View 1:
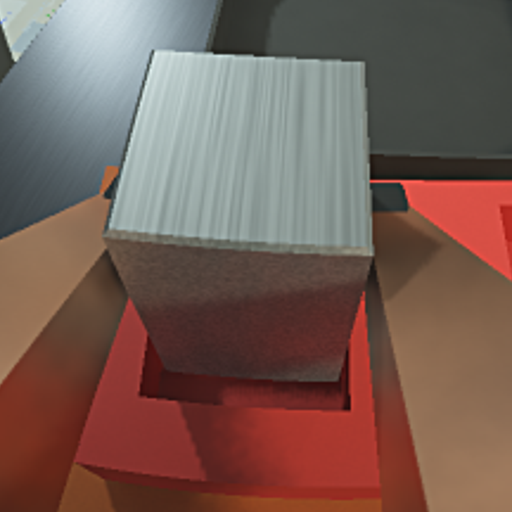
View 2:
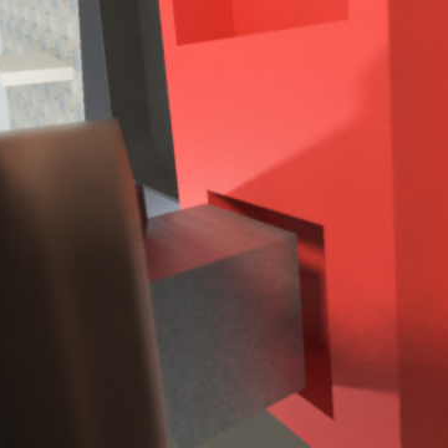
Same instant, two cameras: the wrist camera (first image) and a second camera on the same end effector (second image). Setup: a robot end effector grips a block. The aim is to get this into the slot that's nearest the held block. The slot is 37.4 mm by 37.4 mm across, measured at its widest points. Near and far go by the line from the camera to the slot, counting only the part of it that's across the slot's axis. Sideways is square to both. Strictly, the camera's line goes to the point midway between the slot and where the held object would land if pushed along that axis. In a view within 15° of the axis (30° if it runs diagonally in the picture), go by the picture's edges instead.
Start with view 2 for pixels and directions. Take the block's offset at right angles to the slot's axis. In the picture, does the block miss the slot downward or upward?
It misses upward in the picture.
